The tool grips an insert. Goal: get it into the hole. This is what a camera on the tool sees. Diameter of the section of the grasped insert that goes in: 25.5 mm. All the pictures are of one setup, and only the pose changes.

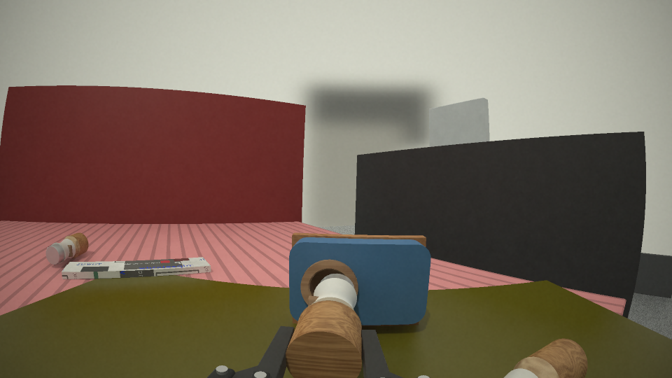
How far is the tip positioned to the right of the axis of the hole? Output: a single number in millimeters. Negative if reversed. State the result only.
5
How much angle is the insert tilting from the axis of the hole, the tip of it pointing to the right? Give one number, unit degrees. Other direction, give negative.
2

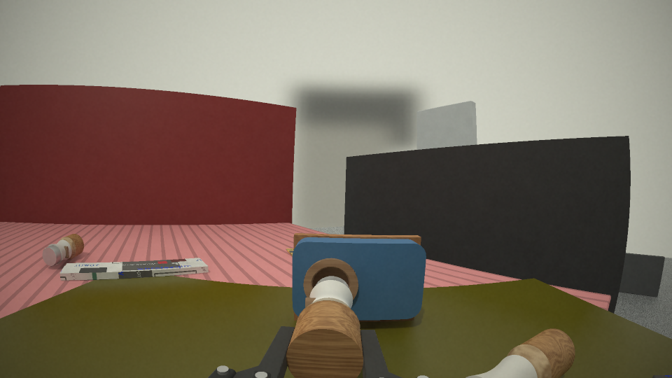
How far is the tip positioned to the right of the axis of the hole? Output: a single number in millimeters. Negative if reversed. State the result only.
1
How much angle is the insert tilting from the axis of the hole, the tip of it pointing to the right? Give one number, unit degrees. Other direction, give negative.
3

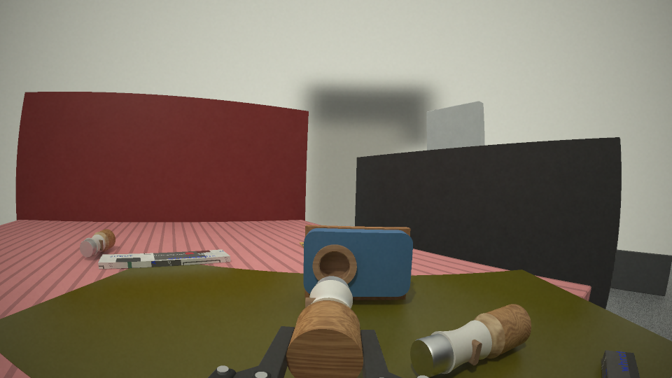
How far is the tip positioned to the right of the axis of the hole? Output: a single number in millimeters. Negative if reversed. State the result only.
0
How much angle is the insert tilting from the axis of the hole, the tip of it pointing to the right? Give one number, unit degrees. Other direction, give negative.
0
